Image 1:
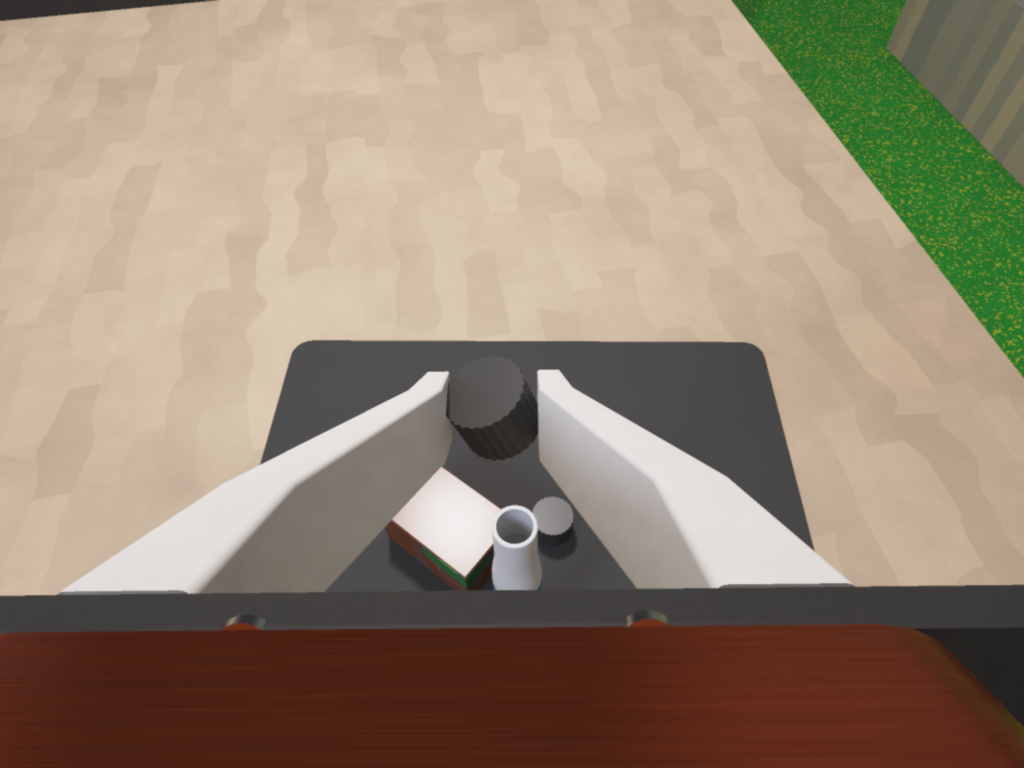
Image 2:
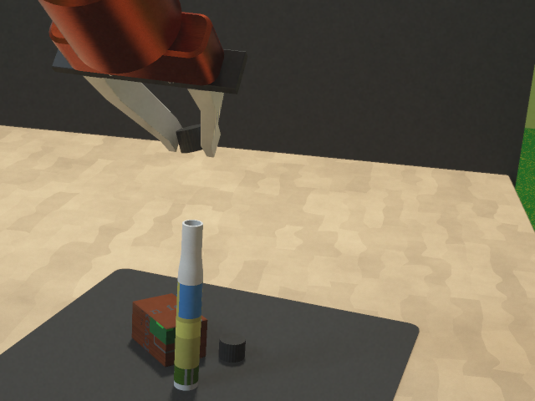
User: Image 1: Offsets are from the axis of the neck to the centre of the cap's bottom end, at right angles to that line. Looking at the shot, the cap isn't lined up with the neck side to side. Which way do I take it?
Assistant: Right
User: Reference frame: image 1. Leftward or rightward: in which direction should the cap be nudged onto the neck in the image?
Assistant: Rightward
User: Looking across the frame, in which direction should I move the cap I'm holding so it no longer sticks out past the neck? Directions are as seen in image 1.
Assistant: To the right.
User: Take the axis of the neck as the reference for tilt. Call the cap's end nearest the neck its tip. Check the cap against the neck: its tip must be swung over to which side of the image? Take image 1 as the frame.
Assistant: Left
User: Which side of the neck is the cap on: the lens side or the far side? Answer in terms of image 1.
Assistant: the far side
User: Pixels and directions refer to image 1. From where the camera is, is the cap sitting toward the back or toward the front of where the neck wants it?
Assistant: back
